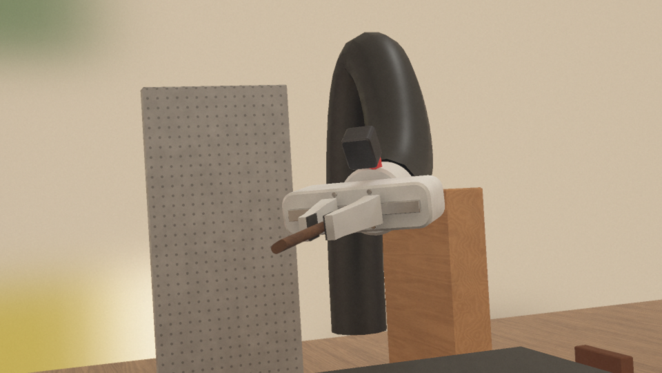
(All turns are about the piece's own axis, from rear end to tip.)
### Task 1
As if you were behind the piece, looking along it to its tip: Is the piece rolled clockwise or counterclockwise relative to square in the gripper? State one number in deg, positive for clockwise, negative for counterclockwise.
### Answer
27.8

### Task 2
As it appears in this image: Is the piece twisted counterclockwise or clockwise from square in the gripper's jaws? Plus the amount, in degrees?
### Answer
Counterclockwise, 27.8 degrees
